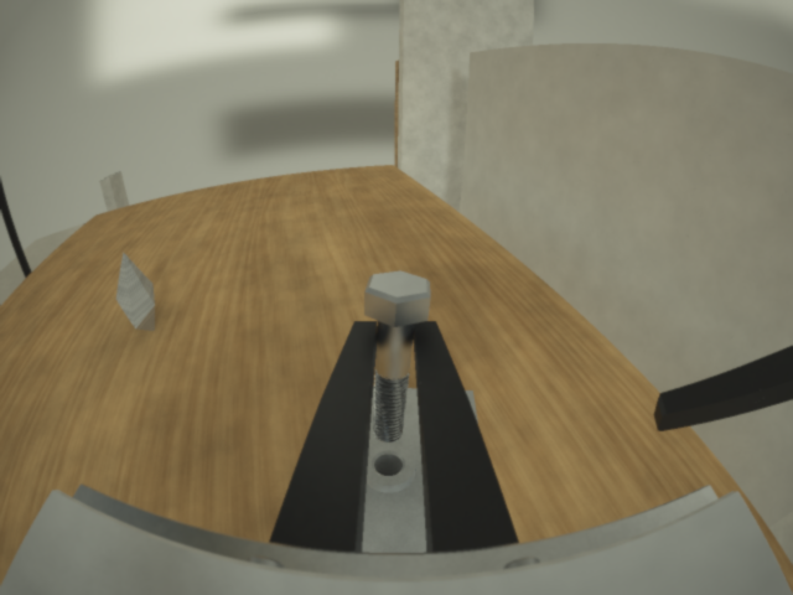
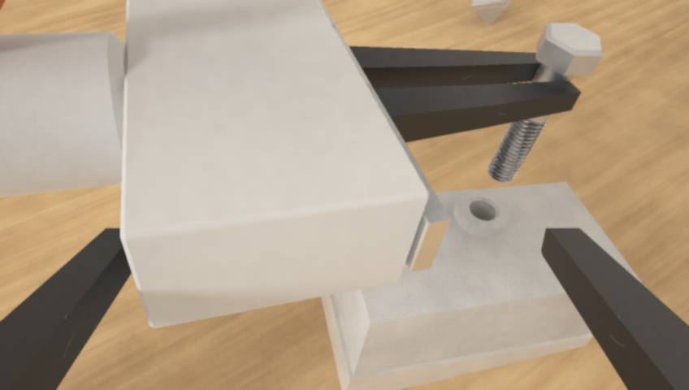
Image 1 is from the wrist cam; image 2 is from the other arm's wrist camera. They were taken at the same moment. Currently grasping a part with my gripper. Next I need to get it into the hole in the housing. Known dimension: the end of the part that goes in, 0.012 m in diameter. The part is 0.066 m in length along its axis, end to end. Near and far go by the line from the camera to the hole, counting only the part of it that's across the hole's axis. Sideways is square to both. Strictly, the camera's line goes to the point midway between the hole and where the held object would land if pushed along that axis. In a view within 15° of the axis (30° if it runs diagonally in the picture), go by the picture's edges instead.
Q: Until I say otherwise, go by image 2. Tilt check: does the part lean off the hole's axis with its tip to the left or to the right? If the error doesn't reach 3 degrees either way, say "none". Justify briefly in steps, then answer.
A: Tip at (500, 173)
50 mm back along its center line: (554, 76)
If it were straight, that would be at (550, 72)
The difference has a component of 4.8 px to the right
At about 2.95 px/mm, that's 4.8 / 2.95 = 1.6 mm
Its rear end leans asin(1.6 / 50) = 2° that way, so its tip points to the left
Answer: none

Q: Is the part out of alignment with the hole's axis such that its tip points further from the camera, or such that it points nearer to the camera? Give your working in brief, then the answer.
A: Tip at (500, 173)
50 mm back along its center line: (554, 76)
If it were straight, that would be at (550, 72)
The difference has a component of 2.2 px nearer to the camera
At about 1.32 px/mm, that's 2.2 / 1.32 = 1.7 mm
Its rear end leans asin(1.7 / 50) = 2° that way, so its tip points further from the camera
Answer: Further

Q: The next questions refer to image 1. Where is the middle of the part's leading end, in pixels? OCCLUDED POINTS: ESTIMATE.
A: (387, 432)

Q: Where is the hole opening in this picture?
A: (388, 463)

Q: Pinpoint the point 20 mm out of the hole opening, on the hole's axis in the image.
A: (388, 435)

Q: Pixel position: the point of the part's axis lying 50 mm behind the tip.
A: (395, 327)

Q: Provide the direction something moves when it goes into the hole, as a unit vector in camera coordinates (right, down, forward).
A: [-0.02, 0.89, 0.45]

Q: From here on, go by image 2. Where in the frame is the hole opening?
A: (483, 208)

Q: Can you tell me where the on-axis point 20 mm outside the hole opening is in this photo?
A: (498, 178)

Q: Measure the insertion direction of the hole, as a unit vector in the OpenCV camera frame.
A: [-0.12, 0.69, 0.71]

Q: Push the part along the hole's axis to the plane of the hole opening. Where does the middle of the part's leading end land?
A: (483, 208)

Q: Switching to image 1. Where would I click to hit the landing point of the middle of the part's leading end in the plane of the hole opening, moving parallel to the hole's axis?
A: (387, 463)
